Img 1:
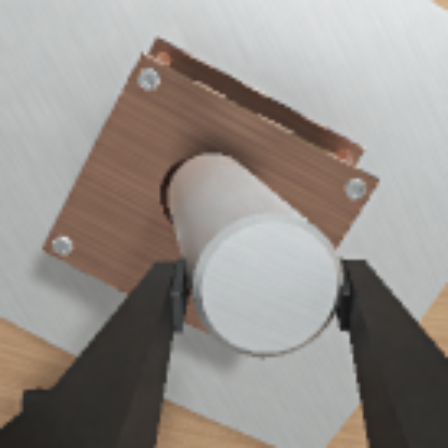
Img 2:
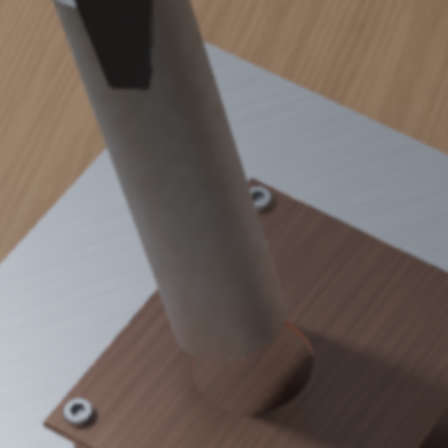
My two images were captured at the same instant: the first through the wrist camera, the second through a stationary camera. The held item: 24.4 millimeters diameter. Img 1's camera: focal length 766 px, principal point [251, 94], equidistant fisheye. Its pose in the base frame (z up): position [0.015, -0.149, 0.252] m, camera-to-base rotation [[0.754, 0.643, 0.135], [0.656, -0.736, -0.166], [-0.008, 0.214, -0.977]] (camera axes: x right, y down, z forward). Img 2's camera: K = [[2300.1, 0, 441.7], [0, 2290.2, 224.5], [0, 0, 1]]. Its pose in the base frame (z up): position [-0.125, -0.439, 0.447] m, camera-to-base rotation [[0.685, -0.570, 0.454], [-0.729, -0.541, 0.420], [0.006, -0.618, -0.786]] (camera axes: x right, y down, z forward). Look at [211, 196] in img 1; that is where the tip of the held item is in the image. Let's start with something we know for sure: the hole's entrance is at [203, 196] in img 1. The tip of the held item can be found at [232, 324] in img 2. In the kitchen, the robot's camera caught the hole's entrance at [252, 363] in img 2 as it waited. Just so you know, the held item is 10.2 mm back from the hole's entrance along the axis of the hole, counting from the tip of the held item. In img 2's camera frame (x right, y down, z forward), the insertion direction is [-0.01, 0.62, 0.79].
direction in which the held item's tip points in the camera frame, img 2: [0.18, 0.73, 0.66]
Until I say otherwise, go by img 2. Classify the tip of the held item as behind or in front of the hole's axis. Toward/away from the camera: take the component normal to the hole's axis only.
behind
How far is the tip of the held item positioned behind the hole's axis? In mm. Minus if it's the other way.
3.5
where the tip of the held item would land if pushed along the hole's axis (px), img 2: [235, 351]
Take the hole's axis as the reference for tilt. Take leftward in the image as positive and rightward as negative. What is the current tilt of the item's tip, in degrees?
-9.1°
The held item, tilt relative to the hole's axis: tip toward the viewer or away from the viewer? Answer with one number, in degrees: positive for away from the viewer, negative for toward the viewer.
-11.0
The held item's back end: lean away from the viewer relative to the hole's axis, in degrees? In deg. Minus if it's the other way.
11.0
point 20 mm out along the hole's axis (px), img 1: [198, 222]
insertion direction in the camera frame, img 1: [0.01, -0.21, 0.98]
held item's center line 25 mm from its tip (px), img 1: [220, 211]
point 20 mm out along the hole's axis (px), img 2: [247, 308]
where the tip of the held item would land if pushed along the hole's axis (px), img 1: [213, 184]
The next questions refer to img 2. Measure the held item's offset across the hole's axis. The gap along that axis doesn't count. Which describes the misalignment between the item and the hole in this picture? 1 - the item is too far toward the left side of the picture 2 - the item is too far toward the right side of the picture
1
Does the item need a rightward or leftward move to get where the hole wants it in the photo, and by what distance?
Rightward, 3.4 mm
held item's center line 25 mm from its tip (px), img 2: [203, 238]
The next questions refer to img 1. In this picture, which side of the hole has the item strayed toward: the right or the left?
It has strayed toward the right.
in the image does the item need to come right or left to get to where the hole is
left
